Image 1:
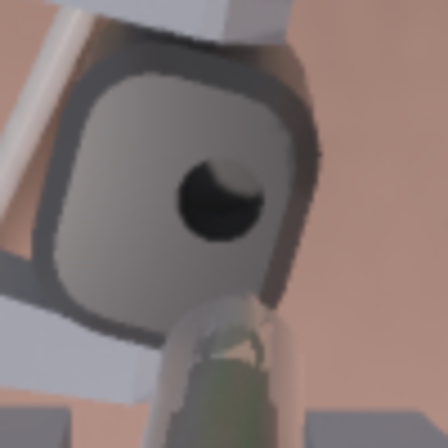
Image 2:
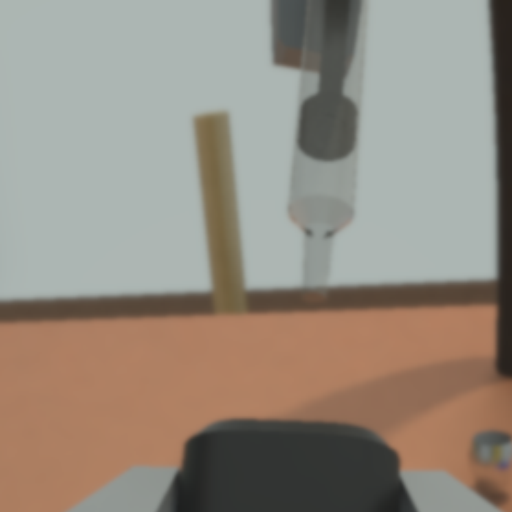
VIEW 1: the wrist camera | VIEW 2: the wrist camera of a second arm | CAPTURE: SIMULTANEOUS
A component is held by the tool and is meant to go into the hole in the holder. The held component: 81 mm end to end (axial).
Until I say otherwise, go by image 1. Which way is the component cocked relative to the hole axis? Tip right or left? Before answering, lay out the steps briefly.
Tip at [238, 311]
30 mm back along its center line: [222, 438]
If it were straight, that would be at [239, 438]
The difference has a component of 16.8 px left
At about 15.45 px/mm, that's 16.8 / 15.45 = 1.1 mm
Its rear end leans asin(1.1 / 30) = 2° that way, so its tip points right
Answer: Right

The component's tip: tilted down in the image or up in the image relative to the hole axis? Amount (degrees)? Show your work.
Tip at [238, 311]
30 mm back along its center line: [222, 438]
If it were straight, that would be at [239, 438]
The difference has a component of 0.2 px down in the image
At about 14.56 px/mm, that's 0.2 / 14.56 = 0.0 mm
Its rear end leans asin(0.0 / 30) = 0° that way
Answer: 0°

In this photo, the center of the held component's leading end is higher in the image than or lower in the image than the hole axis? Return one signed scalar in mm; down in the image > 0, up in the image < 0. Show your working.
Tip at [238, 311], hole at [220, 200]
Gap along the axis ≈ 25.7 mm
Pushed straight in, it lands at [237, 233]
Its miss has a component of 32.9 px down in the image
Scale that way ≈ 10.76 px/mm
Offset = 32.9 / 10.76 = 3.1 mm
Answer: 3.1
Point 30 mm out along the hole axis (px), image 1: [217, 288]
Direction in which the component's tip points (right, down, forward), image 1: [0.08, -0.29, 0.95]
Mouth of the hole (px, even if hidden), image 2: [282, 453]
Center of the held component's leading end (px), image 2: [313, 297]
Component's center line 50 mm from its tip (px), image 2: [335, 25]
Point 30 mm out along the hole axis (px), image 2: [298, 263]
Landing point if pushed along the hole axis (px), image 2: [302, 460]
